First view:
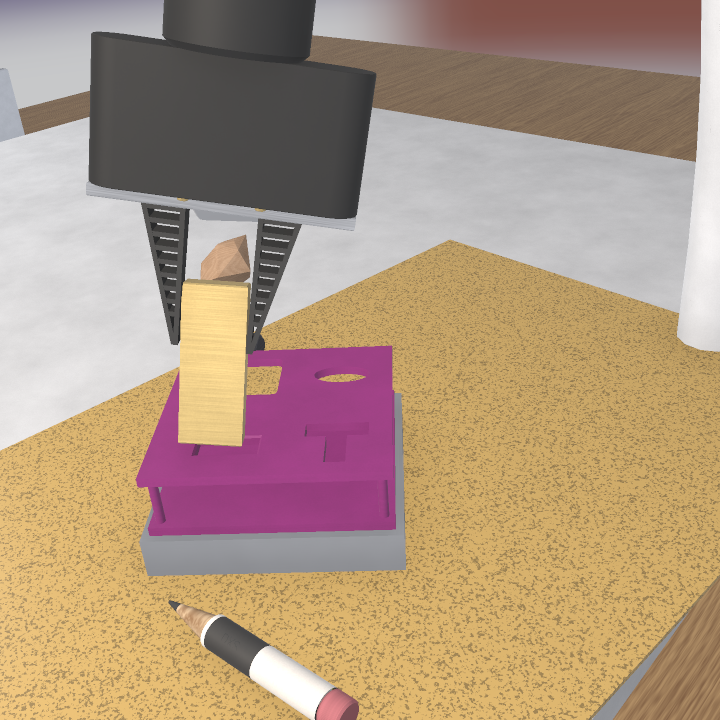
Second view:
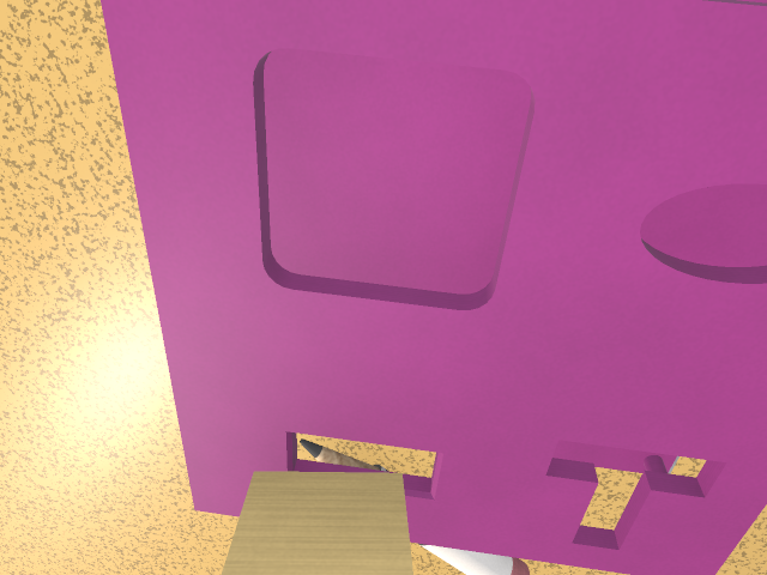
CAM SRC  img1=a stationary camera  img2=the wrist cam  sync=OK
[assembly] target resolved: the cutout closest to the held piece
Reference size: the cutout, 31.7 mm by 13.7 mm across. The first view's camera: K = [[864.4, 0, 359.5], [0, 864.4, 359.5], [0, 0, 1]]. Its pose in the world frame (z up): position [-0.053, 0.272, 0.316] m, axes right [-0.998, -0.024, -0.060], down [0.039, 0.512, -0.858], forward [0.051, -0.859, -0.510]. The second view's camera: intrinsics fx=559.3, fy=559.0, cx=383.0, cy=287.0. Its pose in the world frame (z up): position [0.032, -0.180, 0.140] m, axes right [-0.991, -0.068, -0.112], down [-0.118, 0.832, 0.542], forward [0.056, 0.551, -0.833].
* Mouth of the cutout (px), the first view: [227, 445]
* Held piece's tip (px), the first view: [211, 441]
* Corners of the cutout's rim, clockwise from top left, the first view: [198, 438], [260, 436], [256, 452], [193, 454]
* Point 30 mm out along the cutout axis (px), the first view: [218, 395]
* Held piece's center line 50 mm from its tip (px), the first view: [214, 343]
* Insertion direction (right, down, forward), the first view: [0.06, 0.86, 0.51]
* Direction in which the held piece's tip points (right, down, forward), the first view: [-0.07, 0.97, 0.24]
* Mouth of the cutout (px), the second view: [362, 466]
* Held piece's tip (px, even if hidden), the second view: [328, 496]
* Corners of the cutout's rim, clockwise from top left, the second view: [290, 435], [438, 455], [430, 496], [291, 476]
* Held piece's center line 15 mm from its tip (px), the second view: [323, 547]
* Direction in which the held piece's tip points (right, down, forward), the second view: [-0.03, -0.28, 0.96]
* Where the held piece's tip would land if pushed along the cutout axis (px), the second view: [333, 474]
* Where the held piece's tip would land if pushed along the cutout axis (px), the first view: [213, 450]
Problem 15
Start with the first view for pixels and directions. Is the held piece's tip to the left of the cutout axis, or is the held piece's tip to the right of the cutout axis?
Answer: Left
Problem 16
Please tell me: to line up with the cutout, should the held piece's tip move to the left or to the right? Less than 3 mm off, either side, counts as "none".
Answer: Right
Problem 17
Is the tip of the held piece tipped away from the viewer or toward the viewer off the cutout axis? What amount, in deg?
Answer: Toward, 15°
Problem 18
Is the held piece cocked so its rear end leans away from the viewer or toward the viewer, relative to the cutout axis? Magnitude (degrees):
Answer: Away, 15°
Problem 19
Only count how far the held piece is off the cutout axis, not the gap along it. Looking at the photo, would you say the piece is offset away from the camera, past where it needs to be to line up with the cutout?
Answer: No
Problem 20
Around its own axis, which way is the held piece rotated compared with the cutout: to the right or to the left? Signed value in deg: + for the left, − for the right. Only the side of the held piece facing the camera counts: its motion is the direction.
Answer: -3
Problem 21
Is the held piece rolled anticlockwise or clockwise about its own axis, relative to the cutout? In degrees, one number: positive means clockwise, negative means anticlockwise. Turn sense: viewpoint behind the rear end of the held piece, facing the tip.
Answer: -3
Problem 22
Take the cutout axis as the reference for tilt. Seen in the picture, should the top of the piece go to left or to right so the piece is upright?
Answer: left
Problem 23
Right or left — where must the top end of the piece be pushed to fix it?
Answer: It must be pushed to the left.
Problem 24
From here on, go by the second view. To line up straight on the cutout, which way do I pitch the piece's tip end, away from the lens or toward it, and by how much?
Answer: Toward the lens, 18°
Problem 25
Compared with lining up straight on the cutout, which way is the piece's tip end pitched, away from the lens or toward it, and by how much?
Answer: Away from the lens, 18°
